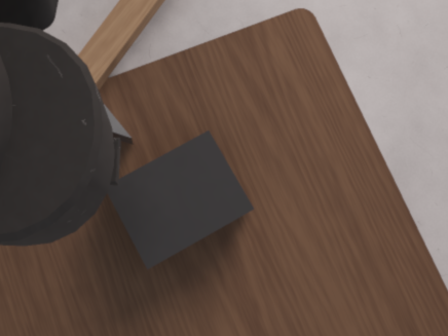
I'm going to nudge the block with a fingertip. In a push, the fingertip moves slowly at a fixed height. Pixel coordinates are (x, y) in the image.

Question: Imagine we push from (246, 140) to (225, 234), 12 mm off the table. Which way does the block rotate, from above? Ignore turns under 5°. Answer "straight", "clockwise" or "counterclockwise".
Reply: clockwise
